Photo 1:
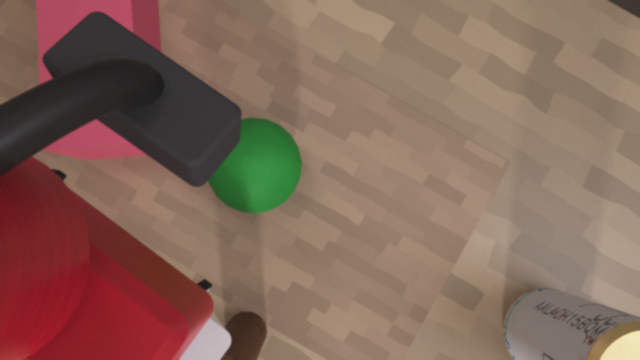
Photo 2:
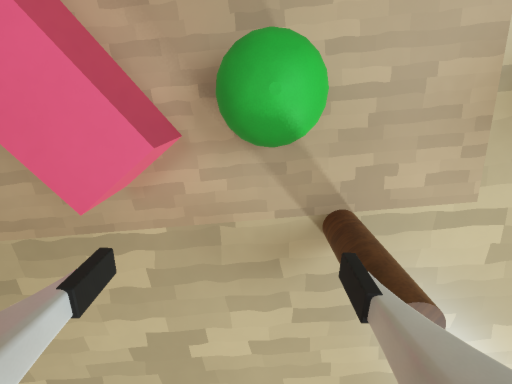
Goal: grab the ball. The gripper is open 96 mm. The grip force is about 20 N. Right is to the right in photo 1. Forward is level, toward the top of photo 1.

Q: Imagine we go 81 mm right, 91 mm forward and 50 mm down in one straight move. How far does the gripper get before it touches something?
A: All the way
